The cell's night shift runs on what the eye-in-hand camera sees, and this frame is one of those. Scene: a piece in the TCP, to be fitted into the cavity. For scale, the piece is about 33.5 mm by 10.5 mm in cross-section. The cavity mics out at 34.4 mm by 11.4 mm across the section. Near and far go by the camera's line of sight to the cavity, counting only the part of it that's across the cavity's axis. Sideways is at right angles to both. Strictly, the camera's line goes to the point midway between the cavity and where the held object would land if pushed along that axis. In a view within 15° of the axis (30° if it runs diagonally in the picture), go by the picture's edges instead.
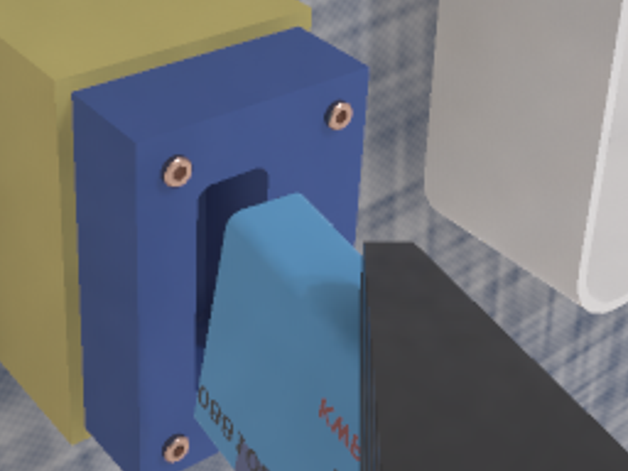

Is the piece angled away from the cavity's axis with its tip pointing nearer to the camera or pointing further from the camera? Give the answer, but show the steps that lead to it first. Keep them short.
If it were straight, the piece would be seen about 51° from end-on
It's seen about 57° from end-on
Its back end leans 57 - 51 = 6° further from the camera, so its tip points nearer to the camera
Answer: Nearer

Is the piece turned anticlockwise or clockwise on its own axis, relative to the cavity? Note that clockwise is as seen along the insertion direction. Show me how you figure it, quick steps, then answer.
Across its tip, its midline runs from x=208, y=325 to x=282, y=298
Matched to the cavity, that would run from x=208, y=326 to x=283, y=297
So it's rolled about 2° clockwise
Answer: Clockwise

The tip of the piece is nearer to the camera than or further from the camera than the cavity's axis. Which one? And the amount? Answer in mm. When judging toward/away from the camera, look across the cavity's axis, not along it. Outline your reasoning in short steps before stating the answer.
Tip at x=246, y=311, cavity at x=230, y=285
Gap along the axis ≈ 17.0 mm
Pushed straight in, it lands at x=167, y=242
Its miss has a component of 75.8 px nearer to the camera
Scale that way ≈ 5.1 px/mm
Offset = 75.8 / 5.1 = 14.9 mm
Answer: Nearer, 14.9 mm

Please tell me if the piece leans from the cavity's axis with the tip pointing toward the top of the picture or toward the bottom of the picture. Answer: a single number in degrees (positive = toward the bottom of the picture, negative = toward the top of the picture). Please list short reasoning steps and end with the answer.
Tip at x=246, y=311
20 mm back along its center line: x=348, y=430
If it were straight, that would be at x=357, y=407
The difference has a component of 23.7 px toward the bottom of the picture
At about 9.45 px/mm, that's 23.7 / 9.45 = 2.5 mm
Its back end leans asin(2.5 / 20) = 7° that way, so its tip points toward the top of the picture
Answer: -7

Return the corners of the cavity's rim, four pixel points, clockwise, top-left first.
x=197, y=189, x=269, y=163, x=260, y=368, x=194, y=399

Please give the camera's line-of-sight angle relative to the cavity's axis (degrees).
50°

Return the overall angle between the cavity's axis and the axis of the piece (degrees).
9°
